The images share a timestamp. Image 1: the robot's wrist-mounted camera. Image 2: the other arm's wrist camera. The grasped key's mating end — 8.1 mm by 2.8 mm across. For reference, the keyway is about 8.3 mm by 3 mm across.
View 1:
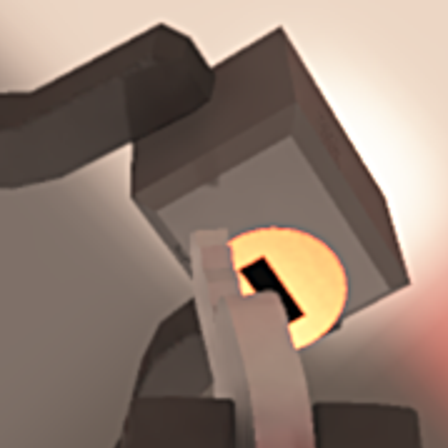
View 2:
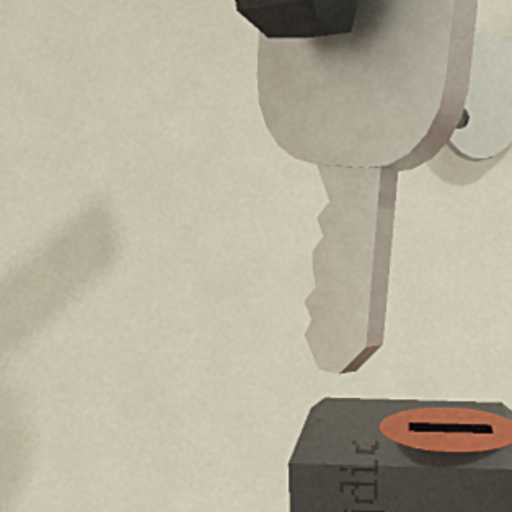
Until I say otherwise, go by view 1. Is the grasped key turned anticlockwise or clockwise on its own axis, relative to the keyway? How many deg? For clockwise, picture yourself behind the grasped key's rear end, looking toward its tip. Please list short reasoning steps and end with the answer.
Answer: Across its tip, its midline runs from (190, 244) to (221, 242)
Matched to the keyway, that would run from (193, 251) to (219, 235)
So it's rolled about 32° clockwise
Answer: 32° clockwise

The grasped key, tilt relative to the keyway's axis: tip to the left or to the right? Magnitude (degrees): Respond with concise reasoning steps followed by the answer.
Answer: Tip at (206, 243)
20 mm back along its center line: (242, 379)
If it were straight, that would be at (213, 377)
The difference has a component of 27.9 px to the right
At about 13.01 px/mm, that's 27.9 / 13.01 = 2.1 mm
Its rear end leans asin(2.1 / 20) = 6° that way, so its tip points to the left
Answer: 6° left

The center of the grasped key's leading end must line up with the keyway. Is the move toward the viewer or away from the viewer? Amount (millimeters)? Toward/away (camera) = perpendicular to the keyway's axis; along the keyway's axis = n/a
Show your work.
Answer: View 1: tip at (206, 243), keyway at (272, 292)
View 2: tip at (337, 370), keyway at (450, 428)
Let g be the gap along the axis, d the offset away from view 1's camera, and s the offset to the right in view 1
s ≈ -5.7 mm
In view 1 it looks -5.1 mm out along the axis: 0.55 g + 0.84 d + 0.03 s = -5.1
In view 2 it looks 5.0 mm out along the axis: 0.95 g - 0.12 d + 0.28 s = 5.0
Solving: g = 5.7 mm, d = -9.6 mm
Answer: 9.6 mm away

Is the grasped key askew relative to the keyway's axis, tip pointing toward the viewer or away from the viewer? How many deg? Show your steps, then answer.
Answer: Tip at (206, 243)
20 mm back along its center line: (242, 379)
If it were straight, that would be at (213, 377)
The difference has a component of 5.7 px away from the viewer
At about 10.45 px/mm, that's 5.7 / 10.45 = 0.5 mm
Its rear end leans asin(0.5 / 20) = 1° that way, so its tip points toward the viewer
Answer: 1° toward
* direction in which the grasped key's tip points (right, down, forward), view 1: [-0.18, -0.61, 0.77]
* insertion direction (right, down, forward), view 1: [-0.07, -0.60, 0.80]
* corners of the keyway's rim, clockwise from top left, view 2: (408, 422), (491, 424), (493, 434), (408, 432)
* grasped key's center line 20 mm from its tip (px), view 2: (353, 145)
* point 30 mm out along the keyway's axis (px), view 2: (465, 93)
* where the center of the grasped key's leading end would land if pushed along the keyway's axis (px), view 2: (337, 427)
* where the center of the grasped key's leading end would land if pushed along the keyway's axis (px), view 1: (204, 211)

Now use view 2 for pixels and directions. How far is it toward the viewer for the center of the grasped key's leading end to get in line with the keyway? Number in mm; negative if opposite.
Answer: -0.6
